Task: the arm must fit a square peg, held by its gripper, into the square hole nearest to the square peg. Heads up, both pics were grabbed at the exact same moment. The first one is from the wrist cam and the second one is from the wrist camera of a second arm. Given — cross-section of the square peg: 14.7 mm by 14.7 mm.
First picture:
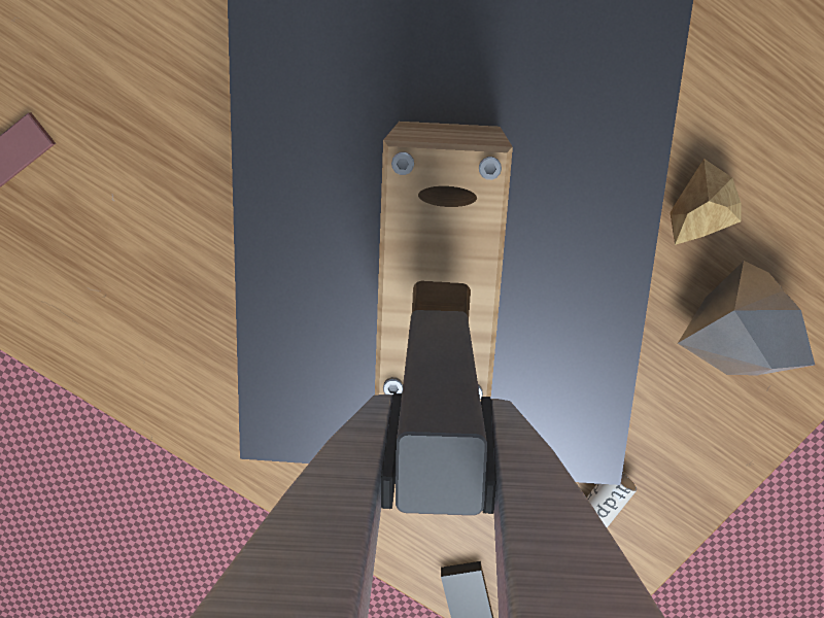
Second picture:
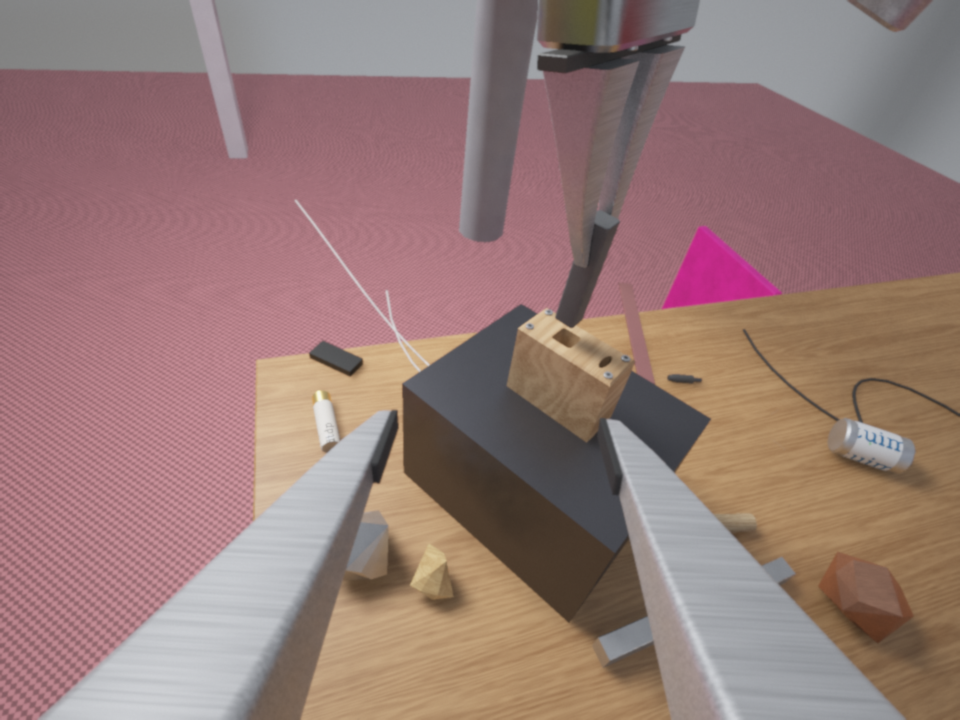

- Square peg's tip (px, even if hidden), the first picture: (438, 337)
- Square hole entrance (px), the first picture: (440, 309)
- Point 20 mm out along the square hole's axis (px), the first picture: (439, 334)
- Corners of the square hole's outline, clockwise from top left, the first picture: (413, 280), (471, 283), (467, 338), (410, 334)
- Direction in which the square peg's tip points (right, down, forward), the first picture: [0.03, -0.26, 0.97]
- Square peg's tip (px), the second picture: (568, 318)
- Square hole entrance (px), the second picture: (566, 337)
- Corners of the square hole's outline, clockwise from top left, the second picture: (550, 337), (563, 327), (582, 338), (569, 349)
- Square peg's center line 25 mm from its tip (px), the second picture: (578, 290)
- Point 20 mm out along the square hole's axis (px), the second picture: (573, 315)
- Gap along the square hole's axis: 15.4 mm
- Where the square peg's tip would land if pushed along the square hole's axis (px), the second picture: (563, 336)
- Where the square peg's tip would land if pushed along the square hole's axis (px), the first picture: (439, 318)
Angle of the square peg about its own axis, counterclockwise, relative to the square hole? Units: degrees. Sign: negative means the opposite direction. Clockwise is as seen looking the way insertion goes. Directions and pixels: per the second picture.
1
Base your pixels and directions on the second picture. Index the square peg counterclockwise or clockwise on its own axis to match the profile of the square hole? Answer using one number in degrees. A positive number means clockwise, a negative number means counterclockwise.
1
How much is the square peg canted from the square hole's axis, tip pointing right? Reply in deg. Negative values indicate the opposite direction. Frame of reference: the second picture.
-3
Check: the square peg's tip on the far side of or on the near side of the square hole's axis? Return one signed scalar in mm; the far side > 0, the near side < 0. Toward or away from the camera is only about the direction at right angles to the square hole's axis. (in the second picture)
1.1
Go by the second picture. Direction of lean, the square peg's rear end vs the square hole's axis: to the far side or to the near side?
Near side
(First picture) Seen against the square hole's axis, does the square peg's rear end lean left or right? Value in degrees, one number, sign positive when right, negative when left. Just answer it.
1
